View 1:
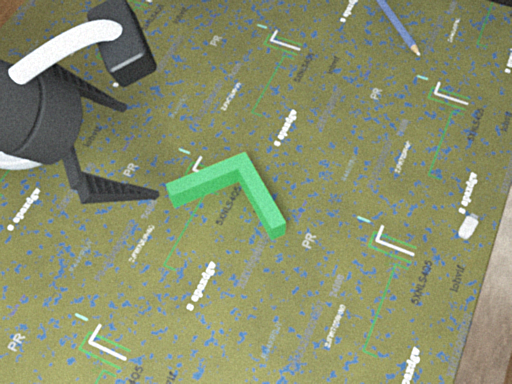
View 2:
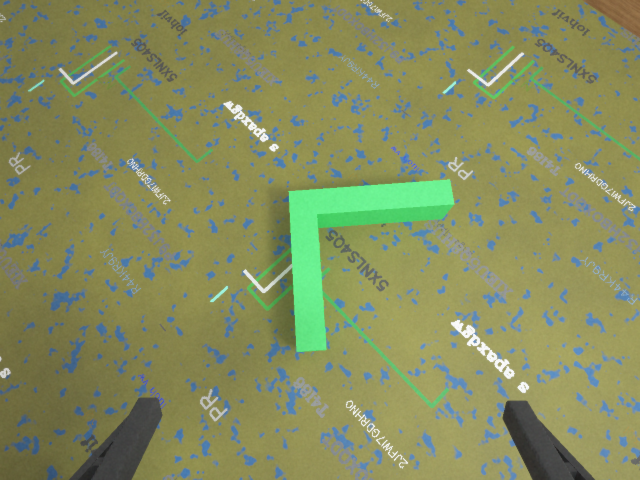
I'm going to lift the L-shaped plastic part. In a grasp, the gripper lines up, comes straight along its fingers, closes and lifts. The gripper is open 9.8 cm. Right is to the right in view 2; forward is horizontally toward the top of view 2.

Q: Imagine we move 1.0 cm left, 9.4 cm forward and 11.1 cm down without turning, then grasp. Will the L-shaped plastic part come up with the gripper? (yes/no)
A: yes

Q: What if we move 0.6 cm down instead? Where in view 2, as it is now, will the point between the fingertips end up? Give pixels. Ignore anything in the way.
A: (330, 405)

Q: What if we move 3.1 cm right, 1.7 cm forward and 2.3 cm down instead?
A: (417, 347)

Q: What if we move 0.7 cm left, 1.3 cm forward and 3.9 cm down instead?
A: (311, 359)
